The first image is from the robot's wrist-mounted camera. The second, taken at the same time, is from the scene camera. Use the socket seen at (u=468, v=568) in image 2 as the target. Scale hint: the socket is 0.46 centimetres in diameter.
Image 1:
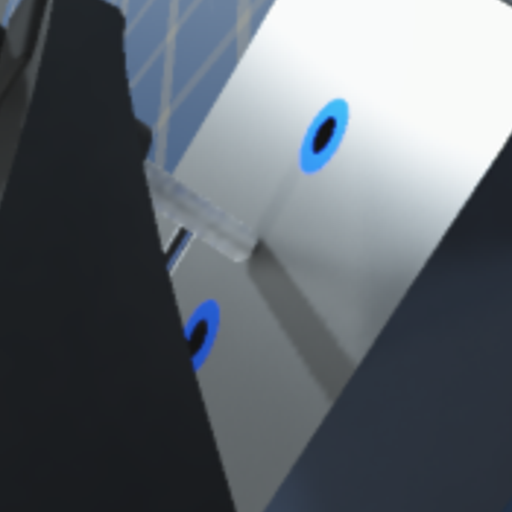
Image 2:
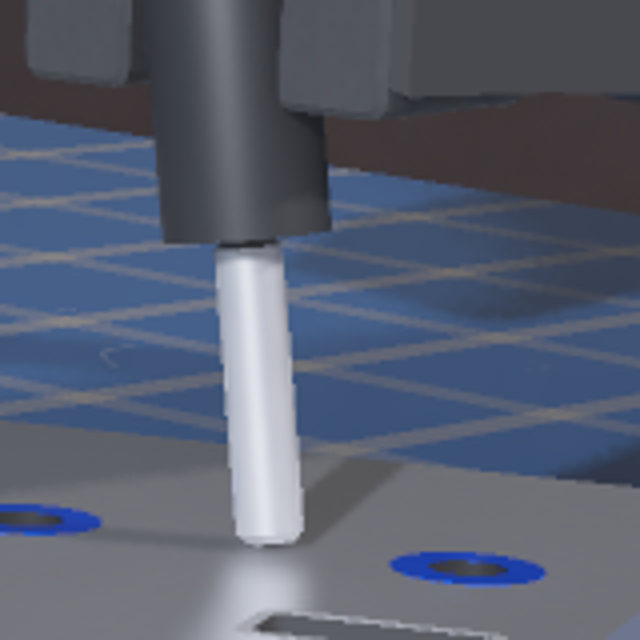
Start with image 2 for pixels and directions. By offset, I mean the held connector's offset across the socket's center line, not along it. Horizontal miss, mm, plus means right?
-12 mm

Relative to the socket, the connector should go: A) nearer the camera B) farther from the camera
A

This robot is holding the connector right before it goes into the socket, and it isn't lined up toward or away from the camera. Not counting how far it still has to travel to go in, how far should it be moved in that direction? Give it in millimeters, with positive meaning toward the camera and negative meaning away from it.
+3 mm

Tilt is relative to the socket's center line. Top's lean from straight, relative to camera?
4.7° away from the camera.

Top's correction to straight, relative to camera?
4.7° toward the camera.

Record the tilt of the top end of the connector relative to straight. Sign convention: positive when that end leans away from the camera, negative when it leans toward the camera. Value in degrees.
4.7°

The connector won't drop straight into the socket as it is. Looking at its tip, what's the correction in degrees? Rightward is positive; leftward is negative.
-7.3°

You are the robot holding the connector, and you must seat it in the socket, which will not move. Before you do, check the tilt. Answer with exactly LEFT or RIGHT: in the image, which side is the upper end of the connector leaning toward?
LEFT
